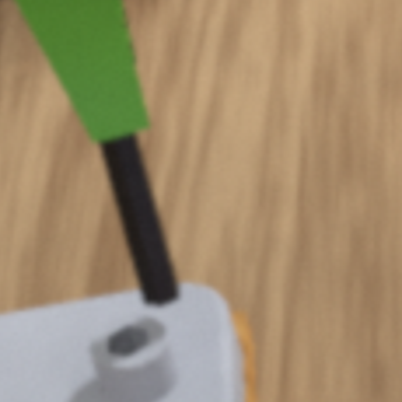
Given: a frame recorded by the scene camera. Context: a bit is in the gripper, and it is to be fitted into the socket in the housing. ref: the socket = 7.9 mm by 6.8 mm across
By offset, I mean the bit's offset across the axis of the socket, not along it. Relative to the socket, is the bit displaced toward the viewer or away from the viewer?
Away from the viewer
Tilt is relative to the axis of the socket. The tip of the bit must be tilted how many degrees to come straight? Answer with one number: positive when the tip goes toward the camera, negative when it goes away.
-14.7°
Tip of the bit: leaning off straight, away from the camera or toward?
Toward
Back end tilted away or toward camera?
away
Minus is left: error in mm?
7.8 mm
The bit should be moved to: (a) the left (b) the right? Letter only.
a
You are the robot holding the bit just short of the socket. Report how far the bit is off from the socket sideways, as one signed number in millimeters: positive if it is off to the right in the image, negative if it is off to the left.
+7.8 mm
